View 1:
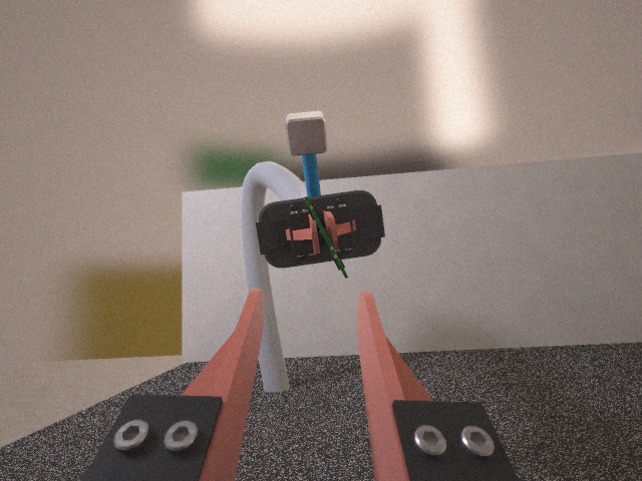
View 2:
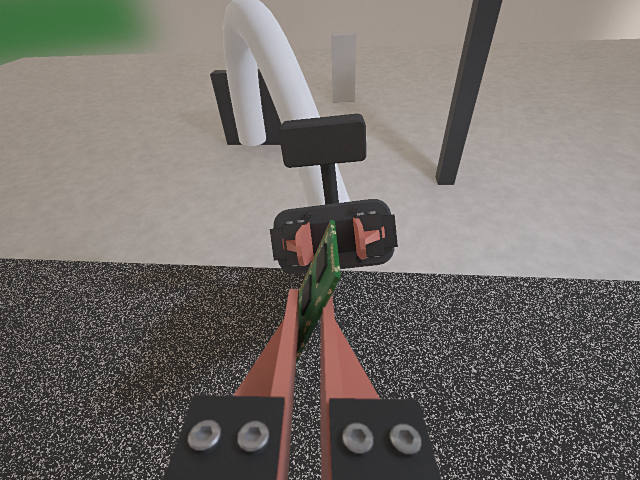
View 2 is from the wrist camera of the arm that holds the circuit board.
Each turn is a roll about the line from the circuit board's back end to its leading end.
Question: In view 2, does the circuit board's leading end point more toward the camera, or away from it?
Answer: Away
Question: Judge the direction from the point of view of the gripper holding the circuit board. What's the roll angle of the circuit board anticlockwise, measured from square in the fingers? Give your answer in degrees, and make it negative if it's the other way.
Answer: -19.1
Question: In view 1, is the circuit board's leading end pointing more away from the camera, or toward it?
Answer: Toward
